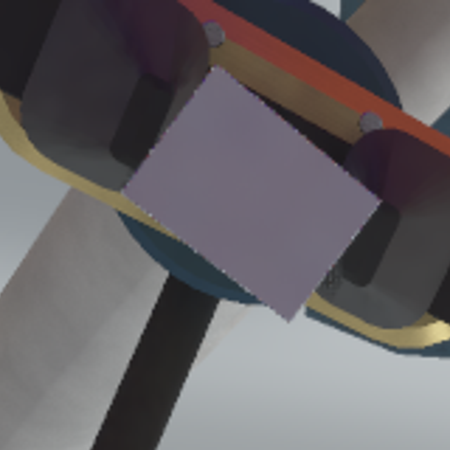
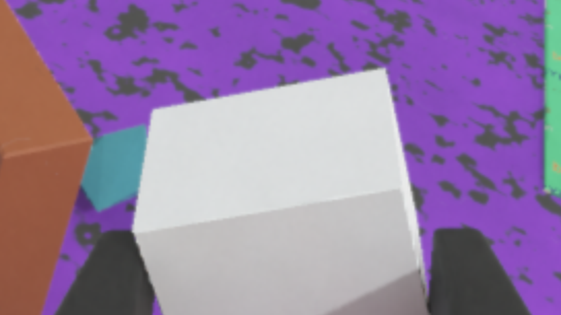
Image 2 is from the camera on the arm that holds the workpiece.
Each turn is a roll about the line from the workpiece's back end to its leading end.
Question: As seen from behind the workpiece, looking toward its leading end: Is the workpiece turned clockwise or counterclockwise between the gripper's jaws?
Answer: counterclockwise
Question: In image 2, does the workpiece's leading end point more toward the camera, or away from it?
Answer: away
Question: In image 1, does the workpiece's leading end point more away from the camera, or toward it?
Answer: toward
